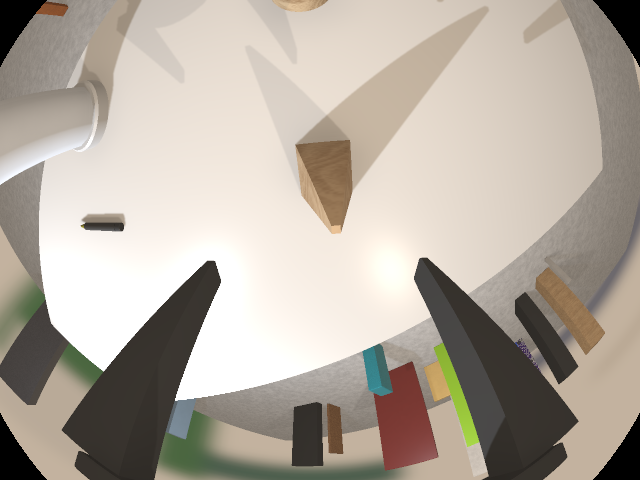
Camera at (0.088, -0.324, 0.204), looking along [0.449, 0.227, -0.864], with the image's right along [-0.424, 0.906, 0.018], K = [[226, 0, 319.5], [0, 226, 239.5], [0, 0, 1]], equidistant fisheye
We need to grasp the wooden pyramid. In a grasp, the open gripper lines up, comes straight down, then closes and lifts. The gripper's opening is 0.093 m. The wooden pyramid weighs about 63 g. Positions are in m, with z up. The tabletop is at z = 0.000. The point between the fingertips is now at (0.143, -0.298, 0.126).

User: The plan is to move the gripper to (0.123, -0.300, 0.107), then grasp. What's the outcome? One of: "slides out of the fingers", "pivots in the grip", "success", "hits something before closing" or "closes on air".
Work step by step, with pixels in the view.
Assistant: Open fingertips: (236, 216) and (422, 214)
Their height above the table: 0.107 m
Way in: clear.
The fingers overlap it by 0.015 m from their tips.
Width at the pads: 0.009 m
Once gripped, the pads press on it about 10° from head-on.
Weight: about 63 g
Center of mass: (326, 176), 0.000 m horizontally from the middle of where it's gripped
The pads can hold that.
Answer: success
